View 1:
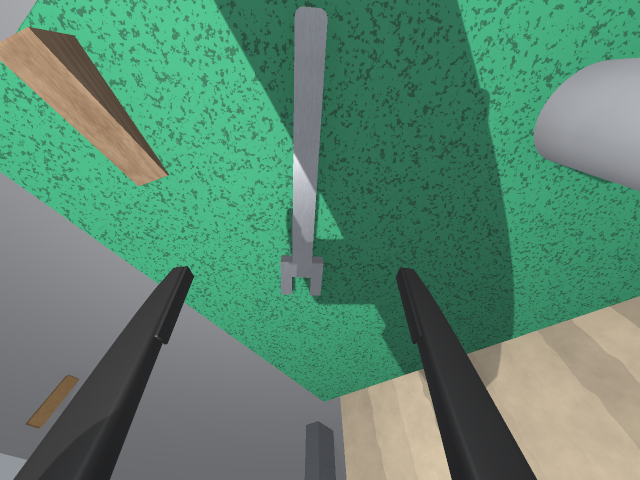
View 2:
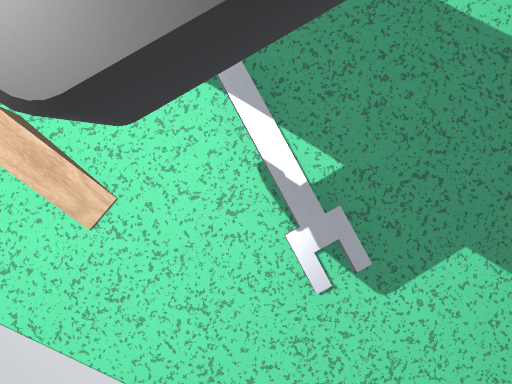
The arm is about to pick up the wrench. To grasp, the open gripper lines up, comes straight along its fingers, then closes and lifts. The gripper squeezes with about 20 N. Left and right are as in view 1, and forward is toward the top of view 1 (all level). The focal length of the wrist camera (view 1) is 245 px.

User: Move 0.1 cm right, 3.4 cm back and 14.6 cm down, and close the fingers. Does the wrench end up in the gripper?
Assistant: Yes

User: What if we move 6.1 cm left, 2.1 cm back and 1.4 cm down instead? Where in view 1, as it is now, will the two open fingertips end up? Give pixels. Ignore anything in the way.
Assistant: (107, 284) and (283, 285)

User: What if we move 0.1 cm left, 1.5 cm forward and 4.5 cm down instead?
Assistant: (213, 205) and (379, 207)
